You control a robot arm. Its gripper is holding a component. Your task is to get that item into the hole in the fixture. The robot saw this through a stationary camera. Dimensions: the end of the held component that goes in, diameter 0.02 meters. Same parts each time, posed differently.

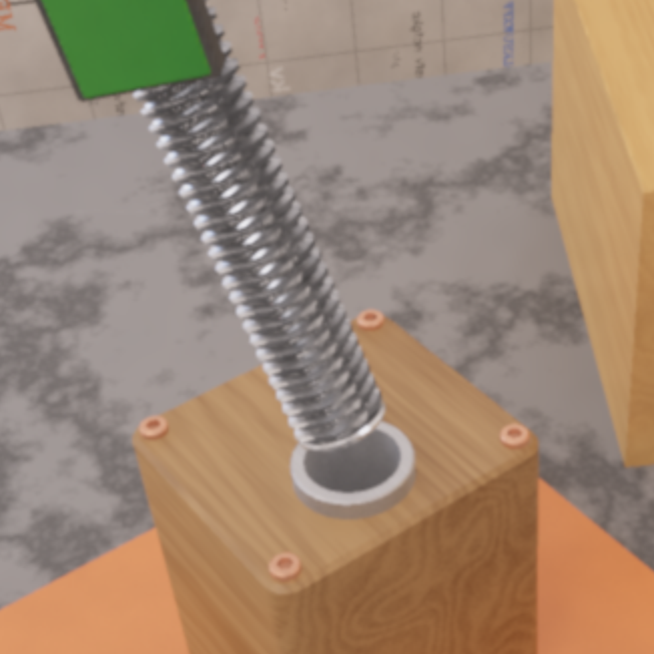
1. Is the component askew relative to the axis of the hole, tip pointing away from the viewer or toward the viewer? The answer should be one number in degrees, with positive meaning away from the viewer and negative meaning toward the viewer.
-15

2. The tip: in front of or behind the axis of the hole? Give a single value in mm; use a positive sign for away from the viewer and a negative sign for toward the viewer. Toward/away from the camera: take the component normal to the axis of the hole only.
-8.3

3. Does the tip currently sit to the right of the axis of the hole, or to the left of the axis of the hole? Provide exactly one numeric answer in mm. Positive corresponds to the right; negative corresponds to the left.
-1.1

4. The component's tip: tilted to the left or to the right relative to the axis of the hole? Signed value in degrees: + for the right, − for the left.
16

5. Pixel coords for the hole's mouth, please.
[352, 458]

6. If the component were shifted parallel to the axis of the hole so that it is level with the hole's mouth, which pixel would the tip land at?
[350, 485]

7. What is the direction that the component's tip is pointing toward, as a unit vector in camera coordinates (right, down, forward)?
[0.34, 0.81, 0.48]

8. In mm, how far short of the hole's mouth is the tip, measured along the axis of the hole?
17.2 mm

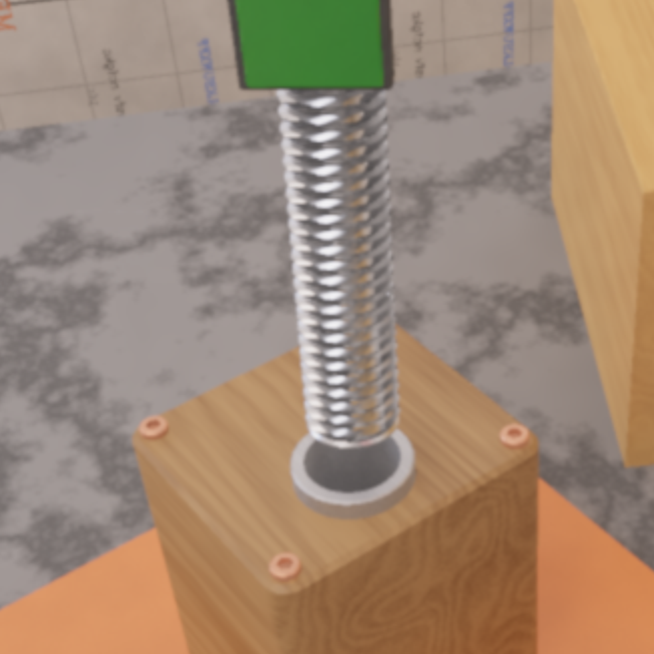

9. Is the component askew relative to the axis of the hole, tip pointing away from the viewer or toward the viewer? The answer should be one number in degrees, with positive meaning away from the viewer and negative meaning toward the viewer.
-7

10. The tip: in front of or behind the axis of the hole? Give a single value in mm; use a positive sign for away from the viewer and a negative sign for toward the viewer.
-2.2

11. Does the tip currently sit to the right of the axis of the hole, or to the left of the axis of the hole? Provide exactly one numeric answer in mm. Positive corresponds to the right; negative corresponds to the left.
1.1

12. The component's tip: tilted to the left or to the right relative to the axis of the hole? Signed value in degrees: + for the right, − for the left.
-2

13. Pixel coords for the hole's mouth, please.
[352, 458]

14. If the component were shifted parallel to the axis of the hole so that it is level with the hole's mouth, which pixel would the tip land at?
[358, 464]

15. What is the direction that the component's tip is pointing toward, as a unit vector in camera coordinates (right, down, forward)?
[0.02, 0.80, 0.60]

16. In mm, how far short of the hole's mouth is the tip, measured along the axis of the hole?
12.0 mm

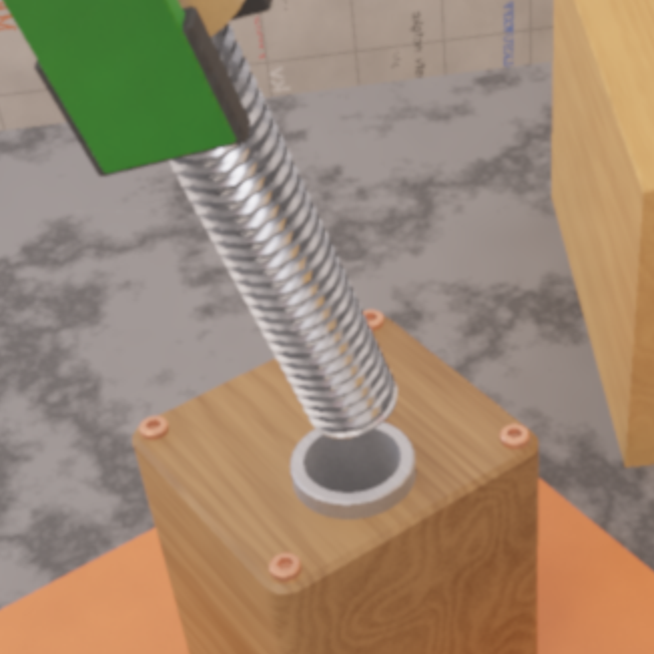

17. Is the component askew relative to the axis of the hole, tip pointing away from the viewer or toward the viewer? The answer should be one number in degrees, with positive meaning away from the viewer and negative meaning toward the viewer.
4

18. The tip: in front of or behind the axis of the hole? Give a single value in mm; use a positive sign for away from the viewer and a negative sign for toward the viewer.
-0.4

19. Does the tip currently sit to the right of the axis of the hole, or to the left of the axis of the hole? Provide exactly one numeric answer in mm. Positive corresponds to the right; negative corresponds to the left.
1.9

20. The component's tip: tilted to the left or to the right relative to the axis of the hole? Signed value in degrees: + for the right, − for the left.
15

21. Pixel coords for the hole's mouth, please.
[352, 458]

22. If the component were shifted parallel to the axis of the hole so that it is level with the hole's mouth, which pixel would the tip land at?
[361, 458]

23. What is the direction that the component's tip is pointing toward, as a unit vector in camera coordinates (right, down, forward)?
[0.29, 0.62, 0.73]

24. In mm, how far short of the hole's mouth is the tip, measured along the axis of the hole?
15.6 mm

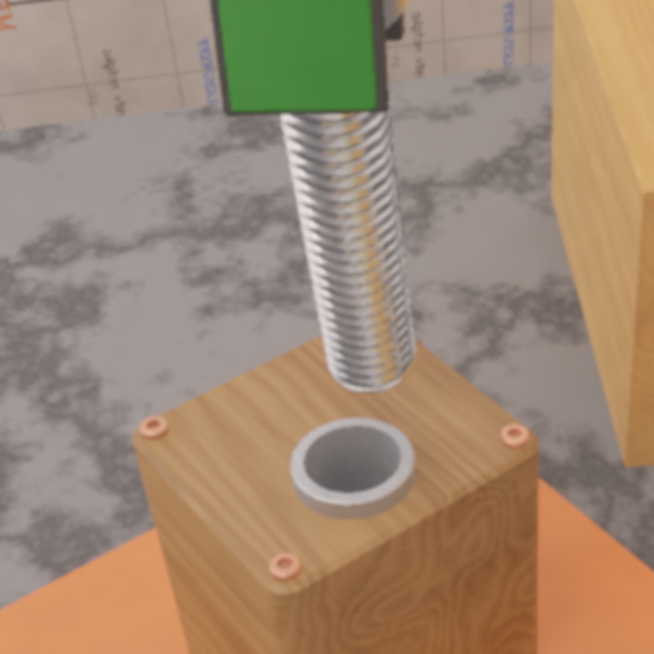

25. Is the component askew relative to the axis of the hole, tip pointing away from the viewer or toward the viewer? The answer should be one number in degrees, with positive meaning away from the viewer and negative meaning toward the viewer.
11

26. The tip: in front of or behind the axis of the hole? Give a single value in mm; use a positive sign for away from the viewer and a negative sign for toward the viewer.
17.6

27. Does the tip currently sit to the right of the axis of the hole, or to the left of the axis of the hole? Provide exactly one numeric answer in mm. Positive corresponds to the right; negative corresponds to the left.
6.5

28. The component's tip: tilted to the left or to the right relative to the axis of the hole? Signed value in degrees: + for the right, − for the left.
2

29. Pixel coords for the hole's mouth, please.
[352, 458]

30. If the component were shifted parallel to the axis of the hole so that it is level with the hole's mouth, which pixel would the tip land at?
[375, 402]

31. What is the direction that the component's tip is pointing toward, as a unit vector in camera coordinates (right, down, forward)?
[0.06, 0.57, 0.82]

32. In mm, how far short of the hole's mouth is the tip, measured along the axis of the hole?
12.4 mm

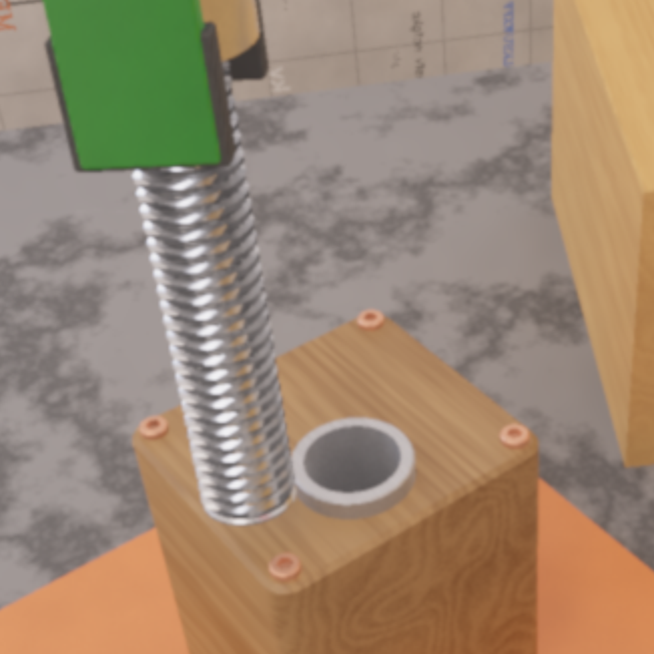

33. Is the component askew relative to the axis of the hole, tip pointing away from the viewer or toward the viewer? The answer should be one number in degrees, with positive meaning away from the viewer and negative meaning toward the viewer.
-7

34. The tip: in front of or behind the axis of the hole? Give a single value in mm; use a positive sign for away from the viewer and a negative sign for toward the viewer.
-13.1

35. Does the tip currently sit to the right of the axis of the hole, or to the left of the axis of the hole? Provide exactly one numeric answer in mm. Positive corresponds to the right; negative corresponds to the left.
-22.5

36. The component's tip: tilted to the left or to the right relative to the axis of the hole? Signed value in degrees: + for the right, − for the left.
0

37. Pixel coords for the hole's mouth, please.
[352, 458]

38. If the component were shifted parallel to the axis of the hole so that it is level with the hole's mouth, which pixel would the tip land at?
[253, 517]

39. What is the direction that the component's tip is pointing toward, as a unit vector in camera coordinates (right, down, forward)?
[0.07, 0.80, 0.59]

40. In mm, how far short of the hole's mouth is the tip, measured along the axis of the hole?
5.7 mm

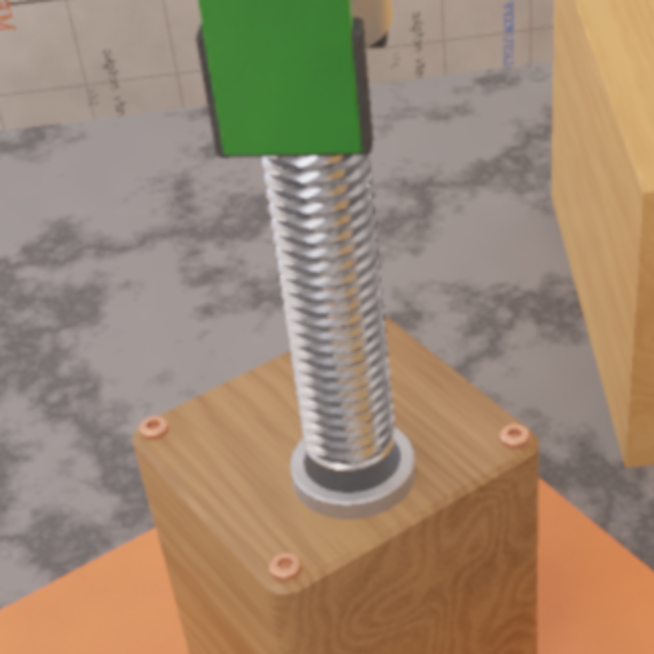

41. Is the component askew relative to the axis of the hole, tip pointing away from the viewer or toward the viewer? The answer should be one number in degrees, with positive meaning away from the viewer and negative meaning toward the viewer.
0

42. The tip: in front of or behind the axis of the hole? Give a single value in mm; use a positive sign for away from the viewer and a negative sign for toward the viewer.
0.0

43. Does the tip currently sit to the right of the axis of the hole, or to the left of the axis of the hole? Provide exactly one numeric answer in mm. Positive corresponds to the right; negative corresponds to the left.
0.0

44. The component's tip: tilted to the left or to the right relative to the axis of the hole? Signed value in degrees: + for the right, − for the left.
0

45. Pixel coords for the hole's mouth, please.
[352, 458]

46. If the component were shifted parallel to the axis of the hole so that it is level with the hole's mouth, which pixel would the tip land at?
[352, 458]

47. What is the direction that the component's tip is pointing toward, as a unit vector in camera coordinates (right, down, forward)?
[0.05, 0.72, 0.69]

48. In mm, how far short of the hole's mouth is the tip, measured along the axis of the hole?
5.1 mm

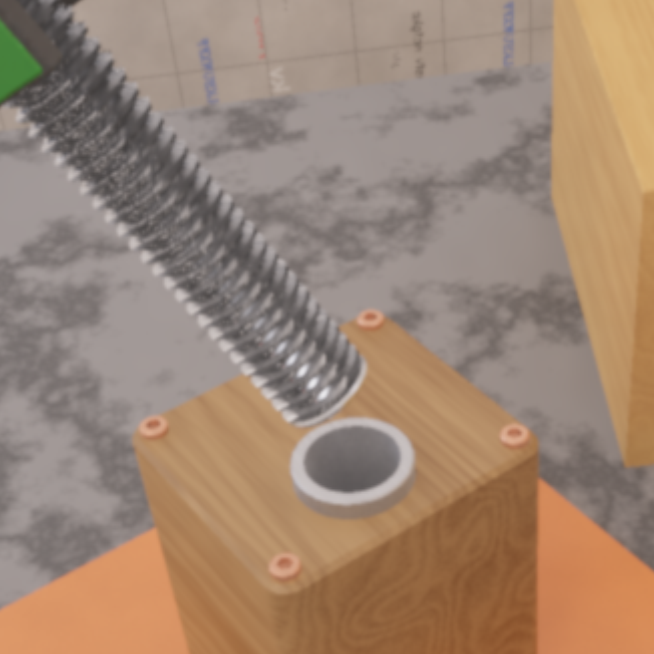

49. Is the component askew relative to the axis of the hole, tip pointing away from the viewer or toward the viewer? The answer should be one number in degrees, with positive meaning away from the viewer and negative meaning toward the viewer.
-10

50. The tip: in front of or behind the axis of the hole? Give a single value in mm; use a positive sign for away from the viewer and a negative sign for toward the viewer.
-12.4

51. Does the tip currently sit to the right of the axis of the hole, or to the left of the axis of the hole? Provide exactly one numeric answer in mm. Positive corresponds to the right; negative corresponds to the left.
-3.1

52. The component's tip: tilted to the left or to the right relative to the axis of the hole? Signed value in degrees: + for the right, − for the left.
30

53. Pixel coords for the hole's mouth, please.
[352, 458]

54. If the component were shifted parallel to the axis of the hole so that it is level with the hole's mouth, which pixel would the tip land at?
[343, 500]

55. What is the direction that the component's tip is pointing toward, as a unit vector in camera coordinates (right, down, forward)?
[0.56, 0.66, 0.51]

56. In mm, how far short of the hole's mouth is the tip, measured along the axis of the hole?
29.7 mm

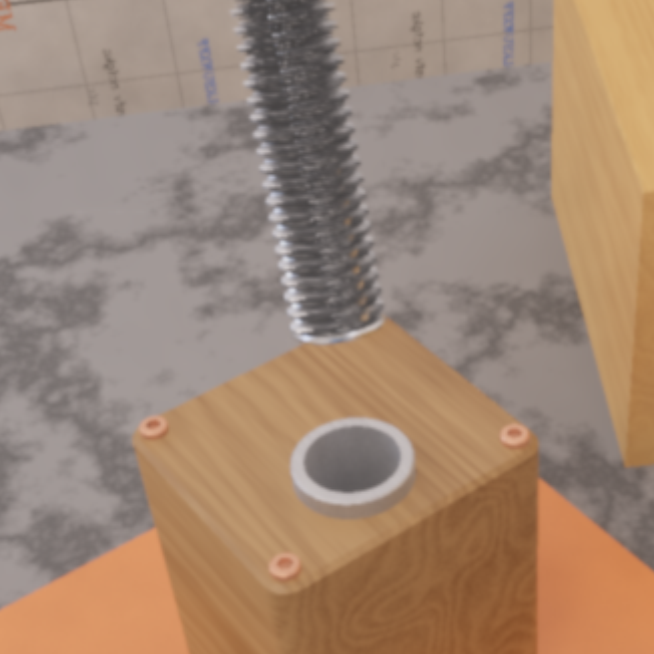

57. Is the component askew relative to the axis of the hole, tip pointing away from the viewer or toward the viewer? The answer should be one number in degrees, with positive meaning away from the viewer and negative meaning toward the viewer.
-21

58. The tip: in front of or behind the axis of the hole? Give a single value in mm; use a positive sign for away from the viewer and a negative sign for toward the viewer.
2.7

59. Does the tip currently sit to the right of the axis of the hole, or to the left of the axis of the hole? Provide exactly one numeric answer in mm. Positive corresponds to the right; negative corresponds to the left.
0.5

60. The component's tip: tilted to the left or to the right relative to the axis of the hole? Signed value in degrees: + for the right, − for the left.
3

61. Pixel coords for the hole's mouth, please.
[352, 458]

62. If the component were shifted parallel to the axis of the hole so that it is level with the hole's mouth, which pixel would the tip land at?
[353, 449]

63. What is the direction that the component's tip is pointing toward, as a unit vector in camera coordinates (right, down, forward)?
[0.14, 0.91, 0.38]

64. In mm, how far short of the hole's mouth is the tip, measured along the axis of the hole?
33.2 mm
